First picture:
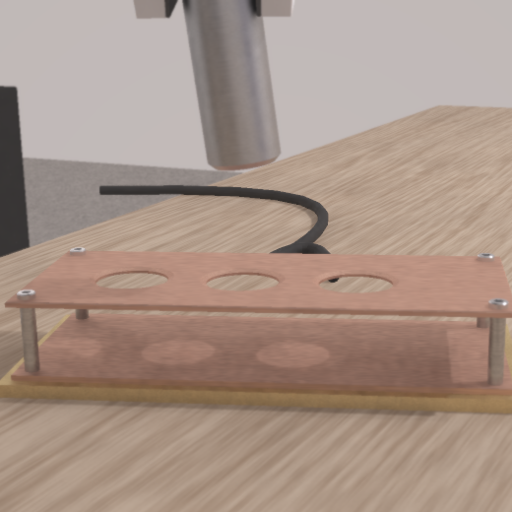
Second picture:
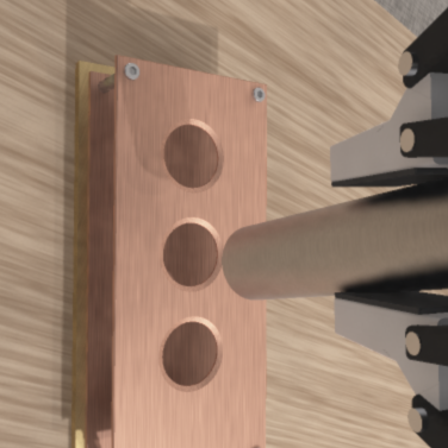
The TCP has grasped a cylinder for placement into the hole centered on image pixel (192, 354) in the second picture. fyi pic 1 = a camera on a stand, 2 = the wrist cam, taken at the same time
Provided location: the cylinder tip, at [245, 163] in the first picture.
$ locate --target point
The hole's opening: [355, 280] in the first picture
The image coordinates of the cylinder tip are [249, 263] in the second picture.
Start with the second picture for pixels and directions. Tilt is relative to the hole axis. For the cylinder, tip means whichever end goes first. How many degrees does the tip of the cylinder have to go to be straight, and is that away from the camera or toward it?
4°, toward the camera
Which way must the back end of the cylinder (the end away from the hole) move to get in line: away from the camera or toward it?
Away from the camera
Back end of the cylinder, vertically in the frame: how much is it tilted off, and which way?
6°, up
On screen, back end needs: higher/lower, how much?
Lower, 6°
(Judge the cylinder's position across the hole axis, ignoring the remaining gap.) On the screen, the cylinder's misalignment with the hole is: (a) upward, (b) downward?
(a) upward
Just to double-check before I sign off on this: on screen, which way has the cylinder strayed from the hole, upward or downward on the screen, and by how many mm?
Upward, 35.3 mm
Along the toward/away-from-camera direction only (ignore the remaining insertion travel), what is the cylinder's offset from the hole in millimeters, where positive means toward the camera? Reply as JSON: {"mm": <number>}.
{"mm": 9.7}
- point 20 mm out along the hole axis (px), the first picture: [356, 222]
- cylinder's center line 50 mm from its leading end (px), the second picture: [358, 247]
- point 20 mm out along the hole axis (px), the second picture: [221, 362]
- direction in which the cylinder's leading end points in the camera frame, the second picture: [-0.53, 0.13, 0.84]
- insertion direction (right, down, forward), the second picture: [-0.56, 0.02, 0.83]
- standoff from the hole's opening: 40.1 mm
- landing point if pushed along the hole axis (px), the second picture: [187, 260]
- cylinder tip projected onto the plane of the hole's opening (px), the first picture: [247, 280]
